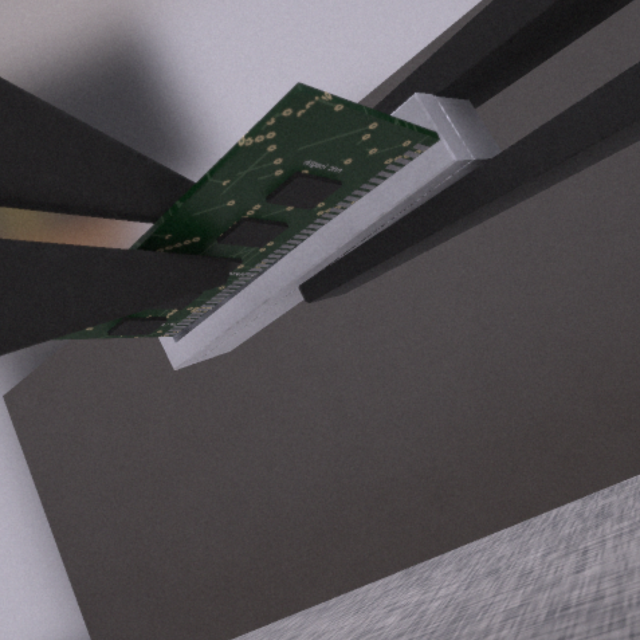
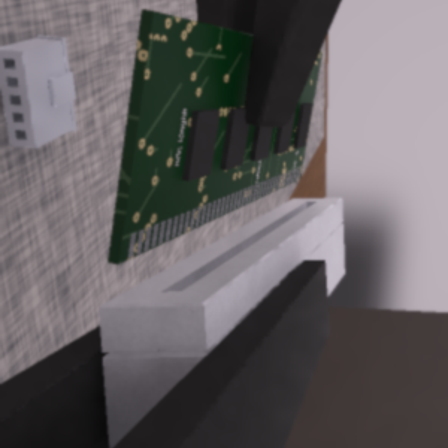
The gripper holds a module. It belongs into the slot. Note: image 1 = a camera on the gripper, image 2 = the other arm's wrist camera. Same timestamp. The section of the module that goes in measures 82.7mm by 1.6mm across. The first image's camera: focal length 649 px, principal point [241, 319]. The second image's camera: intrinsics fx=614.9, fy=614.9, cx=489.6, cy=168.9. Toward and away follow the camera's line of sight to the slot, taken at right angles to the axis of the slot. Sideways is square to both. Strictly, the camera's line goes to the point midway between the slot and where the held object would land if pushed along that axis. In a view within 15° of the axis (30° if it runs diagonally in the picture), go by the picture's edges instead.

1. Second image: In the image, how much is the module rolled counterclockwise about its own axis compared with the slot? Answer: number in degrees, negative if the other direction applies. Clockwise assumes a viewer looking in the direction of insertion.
-2
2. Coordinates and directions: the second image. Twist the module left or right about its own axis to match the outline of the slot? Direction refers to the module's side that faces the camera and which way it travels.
Right
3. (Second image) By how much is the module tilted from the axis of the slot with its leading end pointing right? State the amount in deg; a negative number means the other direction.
-11
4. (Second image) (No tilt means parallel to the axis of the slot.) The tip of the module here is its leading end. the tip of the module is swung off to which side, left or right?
left
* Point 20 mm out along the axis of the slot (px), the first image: [207, 273]
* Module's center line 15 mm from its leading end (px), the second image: [246, 136]
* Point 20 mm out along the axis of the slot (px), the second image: [259, 141]
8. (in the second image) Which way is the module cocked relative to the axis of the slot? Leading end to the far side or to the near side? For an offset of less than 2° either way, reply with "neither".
Far side
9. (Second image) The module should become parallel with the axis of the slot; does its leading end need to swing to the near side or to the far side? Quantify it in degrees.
Near side, 5°
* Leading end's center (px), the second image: [235, 208]
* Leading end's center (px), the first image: [278, 254]
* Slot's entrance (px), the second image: [263, 232]
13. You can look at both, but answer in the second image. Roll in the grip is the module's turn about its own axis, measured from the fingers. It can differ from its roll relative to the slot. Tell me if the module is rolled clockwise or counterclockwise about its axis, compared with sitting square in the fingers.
Counterclockwise
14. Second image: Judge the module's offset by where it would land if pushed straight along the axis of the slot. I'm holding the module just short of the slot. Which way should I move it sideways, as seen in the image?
Right.
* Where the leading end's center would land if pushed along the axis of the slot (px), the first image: [299, 250]
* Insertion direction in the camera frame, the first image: [0.67, -0.20, 0.72]
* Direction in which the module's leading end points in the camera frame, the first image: [0.73, 0.00, 0.68]
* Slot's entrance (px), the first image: [269, 260]
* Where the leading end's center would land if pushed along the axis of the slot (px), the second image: [237, 241]
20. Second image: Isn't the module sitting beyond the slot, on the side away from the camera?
No
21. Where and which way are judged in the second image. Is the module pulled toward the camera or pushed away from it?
pulled
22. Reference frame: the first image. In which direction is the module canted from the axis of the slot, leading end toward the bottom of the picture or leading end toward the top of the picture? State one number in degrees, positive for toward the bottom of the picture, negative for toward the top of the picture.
12
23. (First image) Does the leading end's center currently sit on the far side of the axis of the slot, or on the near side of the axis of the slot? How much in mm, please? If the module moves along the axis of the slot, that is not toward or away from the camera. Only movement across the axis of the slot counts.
Near side, 9.0 mm
